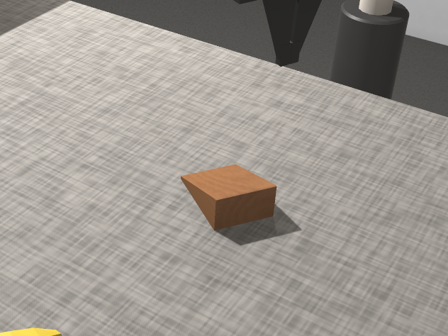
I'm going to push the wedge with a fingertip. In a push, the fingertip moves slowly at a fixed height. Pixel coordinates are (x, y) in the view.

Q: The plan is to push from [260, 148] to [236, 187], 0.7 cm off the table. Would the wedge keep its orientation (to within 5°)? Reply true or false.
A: false
